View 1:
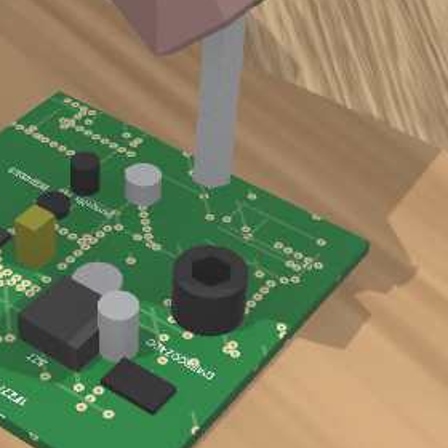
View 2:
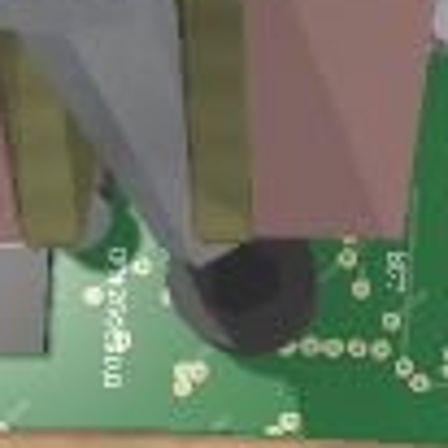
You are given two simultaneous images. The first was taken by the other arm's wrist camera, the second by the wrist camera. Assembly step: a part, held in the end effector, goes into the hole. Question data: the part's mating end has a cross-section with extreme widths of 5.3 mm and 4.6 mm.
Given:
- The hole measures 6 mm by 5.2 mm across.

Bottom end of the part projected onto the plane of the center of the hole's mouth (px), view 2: [227, 266]
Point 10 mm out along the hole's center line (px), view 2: [225, 253]
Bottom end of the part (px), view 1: [211, 177]

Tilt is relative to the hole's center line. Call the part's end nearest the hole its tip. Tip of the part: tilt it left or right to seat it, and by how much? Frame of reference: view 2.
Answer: Right by 2°

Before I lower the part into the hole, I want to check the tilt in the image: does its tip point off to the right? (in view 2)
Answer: No

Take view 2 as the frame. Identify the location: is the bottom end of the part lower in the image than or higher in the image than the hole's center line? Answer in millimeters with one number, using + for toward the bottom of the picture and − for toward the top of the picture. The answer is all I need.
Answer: -0.7

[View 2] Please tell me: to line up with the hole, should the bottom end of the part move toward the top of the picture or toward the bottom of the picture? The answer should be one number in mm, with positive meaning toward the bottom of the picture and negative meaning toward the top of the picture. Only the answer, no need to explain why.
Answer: 0.7
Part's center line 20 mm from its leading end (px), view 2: [163, 150]
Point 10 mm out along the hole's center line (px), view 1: [216, 214]
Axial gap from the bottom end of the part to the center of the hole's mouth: 16.4 mm
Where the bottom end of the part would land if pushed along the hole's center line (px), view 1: [203, 272]
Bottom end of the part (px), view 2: [199, 226]
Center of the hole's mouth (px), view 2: [240, 275]
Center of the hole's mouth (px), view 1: [211, 271]
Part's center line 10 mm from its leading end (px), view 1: [217, 111]

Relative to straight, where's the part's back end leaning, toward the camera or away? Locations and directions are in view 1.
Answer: It's leaning away from the camera.

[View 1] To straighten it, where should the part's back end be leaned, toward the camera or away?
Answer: It should be leaned toward the camera.
